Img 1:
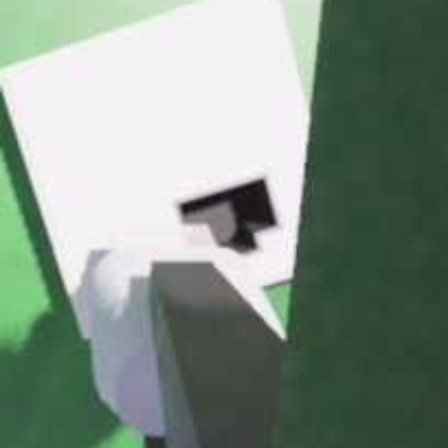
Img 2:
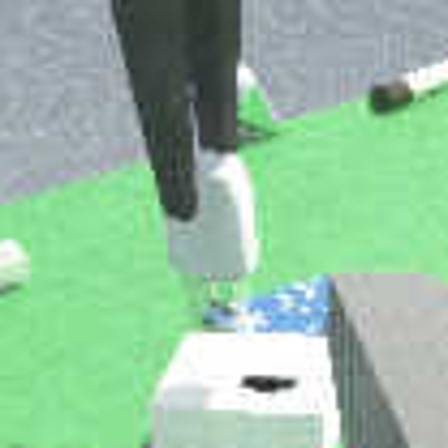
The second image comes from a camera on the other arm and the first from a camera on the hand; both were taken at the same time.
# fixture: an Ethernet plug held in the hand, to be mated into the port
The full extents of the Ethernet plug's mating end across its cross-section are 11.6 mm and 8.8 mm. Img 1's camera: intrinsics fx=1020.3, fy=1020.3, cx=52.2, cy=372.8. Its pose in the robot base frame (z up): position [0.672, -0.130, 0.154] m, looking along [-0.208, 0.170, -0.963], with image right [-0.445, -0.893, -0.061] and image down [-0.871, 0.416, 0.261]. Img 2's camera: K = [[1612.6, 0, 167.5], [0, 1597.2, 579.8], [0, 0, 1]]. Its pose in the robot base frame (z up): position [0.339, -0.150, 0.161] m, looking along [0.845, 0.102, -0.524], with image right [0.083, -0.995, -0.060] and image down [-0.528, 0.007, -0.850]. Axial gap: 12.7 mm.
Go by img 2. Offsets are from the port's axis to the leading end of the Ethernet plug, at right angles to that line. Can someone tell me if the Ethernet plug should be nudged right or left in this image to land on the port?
It should be nudged right.
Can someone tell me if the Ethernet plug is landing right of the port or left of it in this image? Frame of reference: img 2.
It's landing left of it.
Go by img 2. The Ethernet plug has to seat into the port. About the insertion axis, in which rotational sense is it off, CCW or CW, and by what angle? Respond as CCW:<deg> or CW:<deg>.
CW:18.3
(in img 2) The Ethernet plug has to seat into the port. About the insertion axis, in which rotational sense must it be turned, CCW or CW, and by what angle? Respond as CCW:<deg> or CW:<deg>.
CCW:18.3
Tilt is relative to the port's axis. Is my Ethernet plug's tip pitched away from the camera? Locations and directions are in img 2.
Yes.
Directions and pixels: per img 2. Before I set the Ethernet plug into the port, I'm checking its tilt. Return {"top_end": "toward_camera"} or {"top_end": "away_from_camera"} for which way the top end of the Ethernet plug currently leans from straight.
{"top_end": "toward_camera"}
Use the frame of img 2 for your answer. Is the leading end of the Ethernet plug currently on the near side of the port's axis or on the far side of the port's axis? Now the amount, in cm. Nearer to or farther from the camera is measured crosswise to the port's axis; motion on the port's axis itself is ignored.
Far side, 0.22 cm
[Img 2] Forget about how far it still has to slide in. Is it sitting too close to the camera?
No
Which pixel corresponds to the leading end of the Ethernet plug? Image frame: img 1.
(157, 250)
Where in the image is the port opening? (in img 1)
(228, 215)
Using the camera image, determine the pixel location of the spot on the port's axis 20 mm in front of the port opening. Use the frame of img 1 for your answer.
(246, 234)
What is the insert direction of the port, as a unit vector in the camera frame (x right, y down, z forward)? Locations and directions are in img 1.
[0.06, -0.26, 0.96]
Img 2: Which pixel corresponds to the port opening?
(268, 383)
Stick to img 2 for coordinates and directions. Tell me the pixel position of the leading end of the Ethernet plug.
(219, 325)
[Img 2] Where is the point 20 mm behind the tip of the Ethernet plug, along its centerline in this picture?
(210, 243)
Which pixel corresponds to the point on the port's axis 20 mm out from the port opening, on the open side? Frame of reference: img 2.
(265, 295)
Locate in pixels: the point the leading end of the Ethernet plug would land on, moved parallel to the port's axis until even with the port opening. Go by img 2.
(221, 380)
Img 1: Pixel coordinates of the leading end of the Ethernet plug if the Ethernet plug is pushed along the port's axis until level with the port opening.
(154, 237)
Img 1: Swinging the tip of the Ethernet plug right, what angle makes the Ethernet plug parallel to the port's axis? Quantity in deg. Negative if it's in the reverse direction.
3.5
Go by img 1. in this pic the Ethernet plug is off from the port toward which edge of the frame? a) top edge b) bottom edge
b
